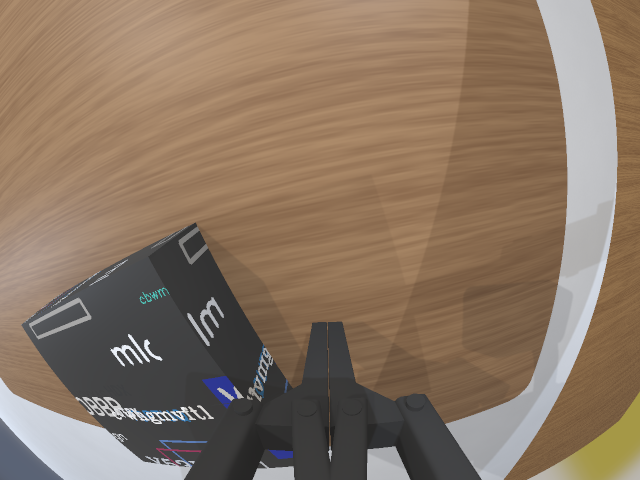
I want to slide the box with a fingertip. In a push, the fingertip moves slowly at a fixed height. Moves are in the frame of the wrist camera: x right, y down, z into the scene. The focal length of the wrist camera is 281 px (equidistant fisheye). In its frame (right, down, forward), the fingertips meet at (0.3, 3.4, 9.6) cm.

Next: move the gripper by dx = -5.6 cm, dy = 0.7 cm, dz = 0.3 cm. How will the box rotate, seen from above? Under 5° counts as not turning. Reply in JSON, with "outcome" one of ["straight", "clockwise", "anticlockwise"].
{"outcome": "anticlockwise"}

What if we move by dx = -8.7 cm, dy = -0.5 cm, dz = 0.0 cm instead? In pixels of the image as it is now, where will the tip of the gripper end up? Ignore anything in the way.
(121, 309)
